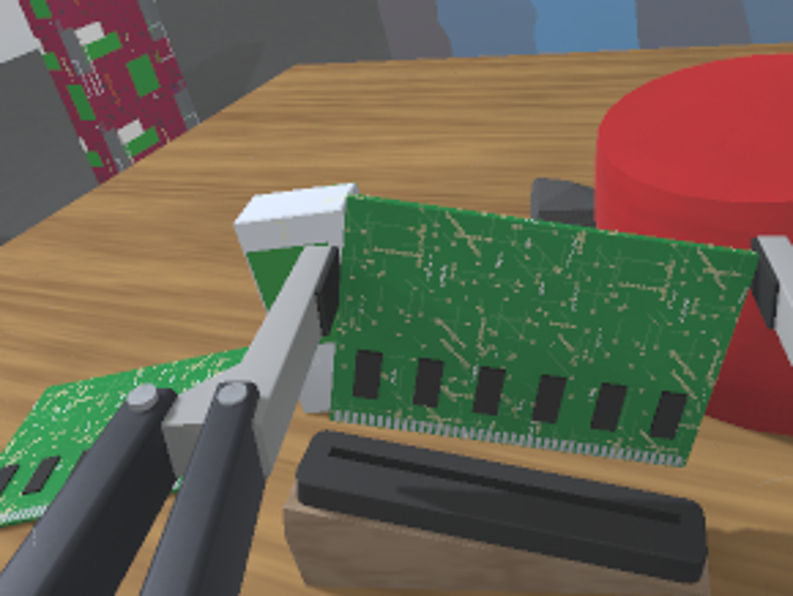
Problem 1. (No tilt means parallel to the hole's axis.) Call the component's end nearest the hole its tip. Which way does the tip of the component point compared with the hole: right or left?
Left

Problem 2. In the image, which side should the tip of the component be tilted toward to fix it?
Right

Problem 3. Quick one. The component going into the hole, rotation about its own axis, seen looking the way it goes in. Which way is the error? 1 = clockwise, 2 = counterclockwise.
2

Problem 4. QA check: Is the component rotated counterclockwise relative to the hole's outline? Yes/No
Yes

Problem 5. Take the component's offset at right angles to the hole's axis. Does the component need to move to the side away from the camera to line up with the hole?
No

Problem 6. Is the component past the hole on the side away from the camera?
Yes

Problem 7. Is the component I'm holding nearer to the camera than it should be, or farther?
It's farther than it should be.
